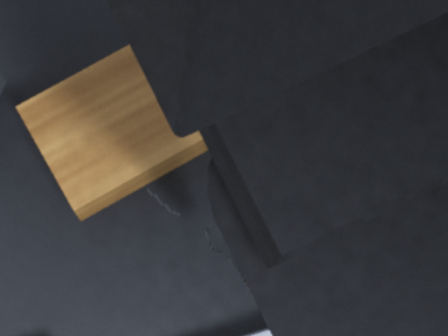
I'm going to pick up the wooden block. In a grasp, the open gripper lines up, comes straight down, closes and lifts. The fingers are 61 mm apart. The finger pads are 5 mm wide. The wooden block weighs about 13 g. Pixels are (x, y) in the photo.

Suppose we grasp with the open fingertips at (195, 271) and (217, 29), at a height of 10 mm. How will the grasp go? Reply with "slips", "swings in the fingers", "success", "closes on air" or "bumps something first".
slips
